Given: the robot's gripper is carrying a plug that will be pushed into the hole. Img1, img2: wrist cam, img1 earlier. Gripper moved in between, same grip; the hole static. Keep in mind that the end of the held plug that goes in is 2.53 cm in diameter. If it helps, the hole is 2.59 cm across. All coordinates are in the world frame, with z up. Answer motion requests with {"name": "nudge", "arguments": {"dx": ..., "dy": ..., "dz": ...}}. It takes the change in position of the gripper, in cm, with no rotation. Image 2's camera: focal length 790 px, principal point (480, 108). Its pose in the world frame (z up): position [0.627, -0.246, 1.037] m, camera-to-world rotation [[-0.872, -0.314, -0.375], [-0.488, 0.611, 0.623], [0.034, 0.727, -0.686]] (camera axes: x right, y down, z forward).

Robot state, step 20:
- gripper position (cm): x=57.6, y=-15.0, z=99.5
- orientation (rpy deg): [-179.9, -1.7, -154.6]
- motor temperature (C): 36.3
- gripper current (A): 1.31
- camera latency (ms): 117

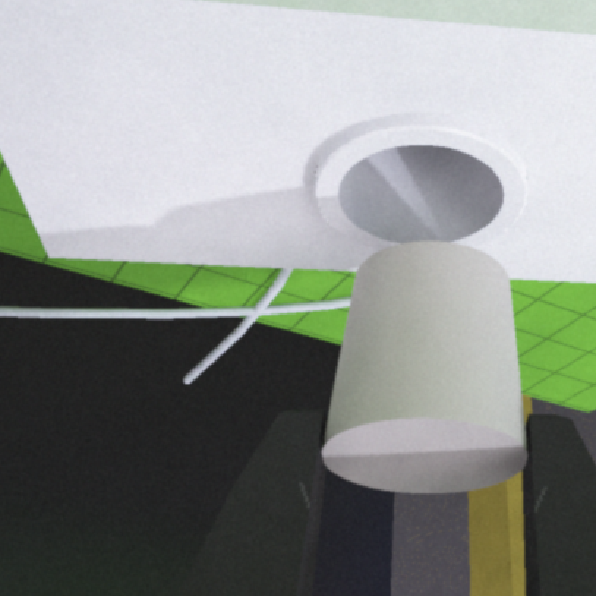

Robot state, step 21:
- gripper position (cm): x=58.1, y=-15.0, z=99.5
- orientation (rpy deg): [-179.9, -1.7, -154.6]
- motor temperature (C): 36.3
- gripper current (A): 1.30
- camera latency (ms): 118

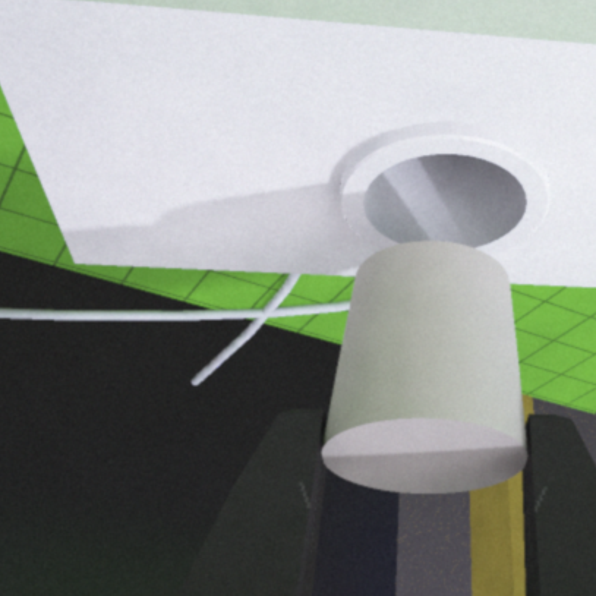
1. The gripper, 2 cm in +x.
{"name": "nudge", "arguments": {"dx": 2.0, "dy": 0.0, "dz": 0.0}}
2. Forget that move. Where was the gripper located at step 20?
x=57.6, y=-15.0, z=99.5
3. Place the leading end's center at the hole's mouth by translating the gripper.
{"name": "nudge", "arguments": {"dx": 0.0, "dy": -0.5, "dz": -1.1}}
